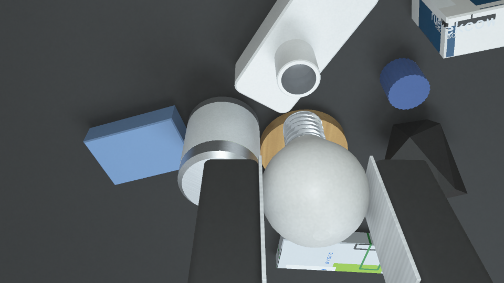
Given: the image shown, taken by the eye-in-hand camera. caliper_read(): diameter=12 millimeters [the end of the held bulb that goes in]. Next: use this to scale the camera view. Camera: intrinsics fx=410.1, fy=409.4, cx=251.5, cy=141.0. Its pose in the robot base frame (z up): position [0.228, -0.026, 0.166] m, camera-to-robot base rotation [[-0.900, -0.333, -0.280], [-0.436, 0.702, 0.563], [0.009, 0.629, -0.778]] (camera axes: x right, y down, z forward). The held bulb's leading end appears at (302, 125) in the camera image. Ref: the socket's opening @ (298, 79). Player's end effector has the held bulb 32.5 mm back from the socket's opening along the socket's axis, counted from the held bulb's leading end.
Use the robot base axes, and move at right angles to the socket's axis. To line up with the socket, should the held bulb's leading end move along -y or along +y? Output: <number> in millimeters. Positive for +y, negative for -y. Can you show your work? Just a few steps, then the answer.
Move right ≈ 1.6 mm, along [-0.78, -0.62, 0.00]
Move to the far side ≈ 3.6 mm, along [-0.62, 0.78, 0.00]
y: 1.6 × -0.62 + 3.6 × 0.78 = 1.8 mm
=> 1.8
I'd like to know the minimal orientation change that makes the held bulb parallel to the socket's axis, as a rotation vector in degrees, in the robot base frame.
[0, 0, 0]
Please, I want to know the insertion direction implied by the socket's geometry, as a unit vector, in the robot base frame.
[0.00, 0.00, -1.00]
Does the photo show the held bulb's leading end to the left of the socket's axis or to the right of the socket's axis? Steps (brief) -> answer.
Leading end at (302, 125), socket at (298, 79)
Gap along the axis ≈ 32.5 mm
Pushed straight in, it lands at (292, 72)
Its miss has a component of 4.4 px left
Scale that way ≈ 2.77 px/mm
Offset = 4.4 / 2.77 = 1.6 mm
=> Left
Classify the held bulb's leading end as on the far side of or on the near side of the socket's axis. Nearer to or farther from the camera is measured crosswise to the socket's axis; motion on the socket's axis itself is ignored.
Near side
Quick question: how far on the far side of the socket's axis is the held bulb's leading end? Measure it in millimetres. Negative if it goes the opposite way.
-3.6
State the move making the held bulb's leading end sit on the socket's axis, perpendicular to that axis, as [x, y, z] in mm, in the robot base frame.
[-3.5, 1.8, 0.0]
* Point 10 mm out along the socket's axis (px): (301, 94)
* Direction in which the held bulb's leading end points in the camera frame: [-0.01, -0.63, 0.78]
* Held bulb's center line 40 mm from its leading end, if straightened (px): (320, 232)
